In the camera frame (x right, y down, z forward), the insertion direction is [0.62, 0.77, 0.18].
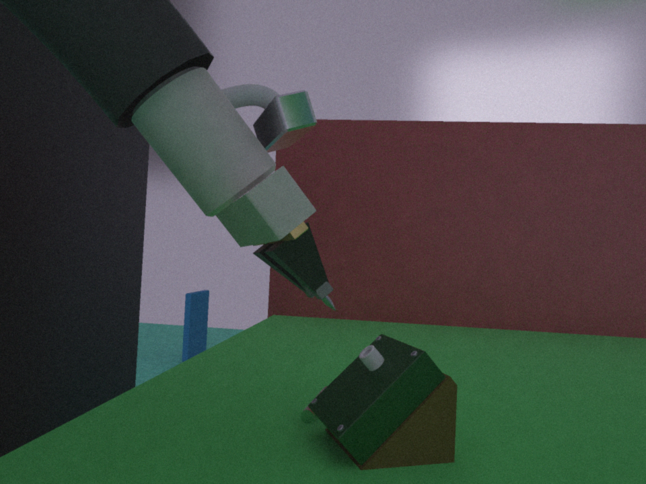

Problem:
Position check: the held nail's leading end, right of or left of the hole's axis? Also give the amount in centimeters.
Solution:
0.17 cm right
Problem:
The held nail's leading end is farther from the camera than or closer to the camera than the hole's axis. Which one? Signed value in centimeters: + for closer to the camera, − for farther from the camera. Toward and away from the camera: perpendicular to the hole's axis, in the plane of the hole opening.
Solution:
-0.36
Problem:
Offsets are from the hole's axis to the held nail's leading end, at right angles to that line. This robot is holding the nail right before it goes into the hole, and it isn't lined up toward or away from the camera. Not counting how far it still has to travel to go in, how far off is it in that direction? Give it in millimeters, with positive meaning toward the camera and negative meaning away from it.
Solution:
-3.6 mm
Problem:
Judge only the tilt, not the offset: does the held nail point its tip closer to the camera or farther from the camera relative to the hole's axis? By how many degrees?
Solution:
Hard to tell from this view: probably between 24.0° closer and 9.0° farther. A closer look or another angle would help.
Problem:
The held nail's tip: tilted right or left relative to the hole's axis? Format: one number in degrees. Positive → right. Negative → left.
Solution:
0.5
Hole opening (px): (366, 351)
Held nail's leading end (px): (335, 310)
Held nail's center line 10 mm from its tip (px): (326, 299)
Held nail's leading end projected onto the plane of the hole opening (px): (366, 348)
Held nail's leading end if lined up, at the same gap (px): (334, 313)
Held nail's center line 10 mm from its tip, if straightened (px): (326, 299)
